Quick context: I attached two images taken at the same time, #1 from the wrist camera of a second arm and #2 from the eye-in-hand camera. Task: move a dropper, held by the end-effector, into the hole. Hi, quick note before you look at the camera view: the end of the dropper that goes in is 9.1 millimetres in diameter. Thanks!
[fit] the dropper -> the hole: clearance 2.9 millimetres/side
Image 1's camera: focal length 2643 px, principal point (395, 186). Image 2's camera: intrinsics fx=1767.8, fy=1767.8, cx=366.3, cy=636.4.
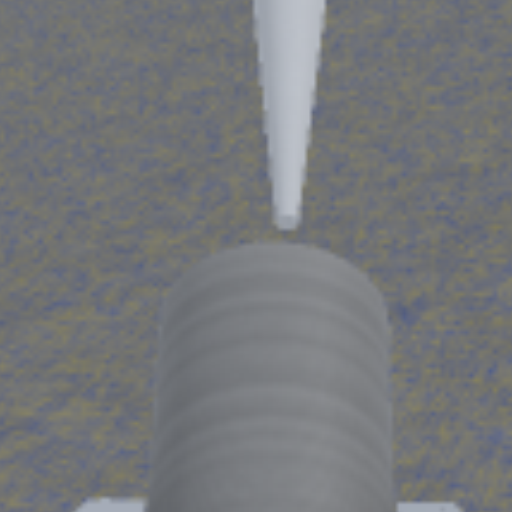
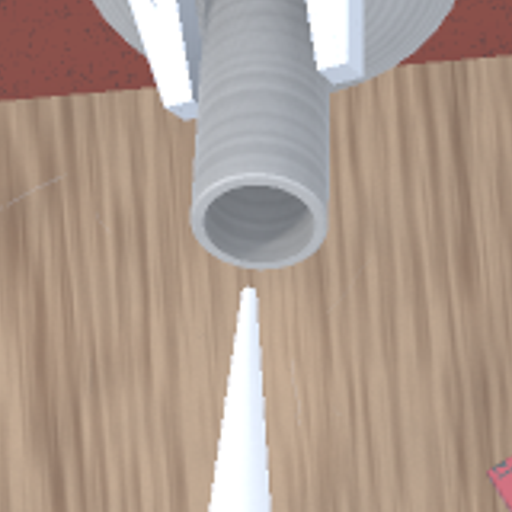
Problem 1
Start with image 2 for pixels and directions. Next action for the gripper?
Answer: It's lined up and straight, so push it straight in.
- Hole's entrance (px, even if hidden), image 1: (274, 321)
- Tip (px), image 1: (286, 222)
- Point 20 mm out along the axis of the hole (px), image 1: (276, 156)
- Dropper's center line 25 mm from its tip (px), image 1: (288, 33)
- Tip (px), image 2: (249, 291)
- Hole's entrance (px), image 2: (259, 225)
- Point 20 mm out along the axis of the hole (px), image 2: (254, 343)
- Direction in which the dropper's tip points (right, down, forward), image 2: [0.00, -0.87, 0.50]
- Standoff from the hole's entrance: 11 mm
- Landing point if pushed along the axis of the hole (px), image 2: (252, 225)
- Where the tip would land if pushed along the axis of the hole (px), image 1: (285, 319)
